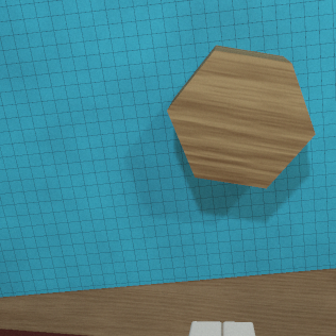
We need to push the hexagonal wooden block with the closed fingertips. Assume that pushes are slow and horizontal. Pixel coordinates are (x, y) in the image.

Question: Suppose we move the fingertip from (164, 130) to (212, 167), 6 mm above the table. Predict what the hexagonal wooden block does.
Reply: It slides, and turns counterclockwise by about 20° (seen from above).
